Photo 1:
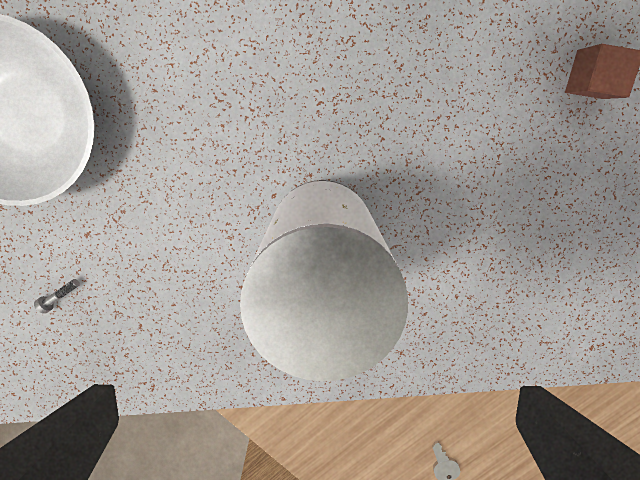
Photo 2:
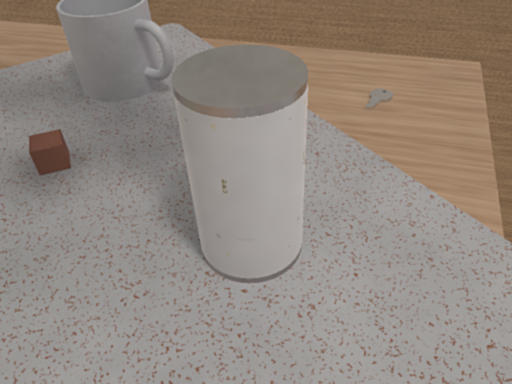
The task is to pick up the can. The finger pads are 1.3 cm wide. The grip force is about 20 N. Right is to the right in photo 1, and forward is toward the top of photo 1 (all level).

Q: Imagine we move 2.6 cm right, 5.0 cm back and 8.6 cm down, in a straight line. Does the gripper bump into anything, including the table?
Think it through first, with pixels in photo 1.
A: Path of the gripper's tip: (317, 402) to (370, 375)
Height above the table: 17.8 cm to 9.2 cm
Nothing is in the way.
Answer: No.

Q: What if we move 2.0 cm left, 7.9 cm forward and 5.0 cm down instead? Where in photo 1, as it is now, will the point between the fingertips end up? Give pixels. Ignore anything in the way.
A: (257, 100)

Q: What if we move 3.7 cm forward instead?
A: (317, 274)

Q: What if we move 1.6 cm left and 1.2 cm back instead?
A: (259, 440)

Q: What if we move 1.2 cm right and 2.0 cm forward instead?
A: (365, 335)

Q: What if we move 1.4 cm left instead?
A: (266, 403)

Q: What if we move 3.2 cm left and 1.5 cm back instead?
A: (201, 449)

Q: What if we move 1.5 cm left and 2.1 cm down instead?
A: (268, 359)
